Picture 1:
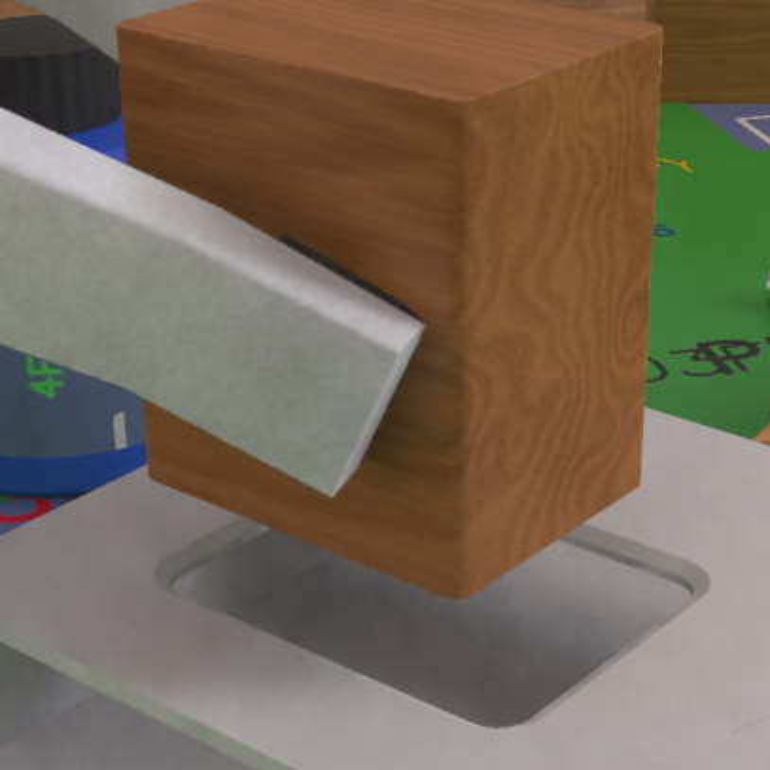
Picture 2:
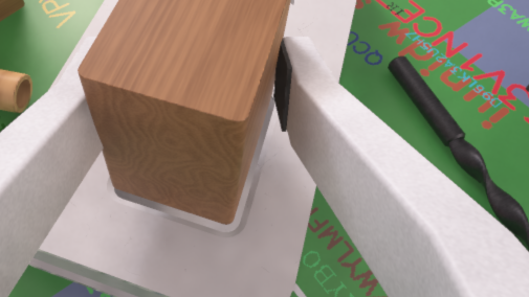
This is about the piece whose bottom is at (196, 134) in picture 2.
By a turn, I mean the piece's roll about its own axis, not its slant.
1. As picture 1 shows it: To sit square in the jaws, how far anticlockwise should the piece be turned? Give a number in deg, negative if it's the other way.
19
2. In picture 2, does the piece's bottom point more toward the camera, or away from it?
away
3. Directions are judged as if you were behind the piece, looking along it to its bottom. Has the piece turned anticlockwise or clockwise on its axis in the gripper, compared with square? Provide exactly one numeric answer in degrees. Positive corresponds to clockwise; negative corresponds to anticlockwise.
19
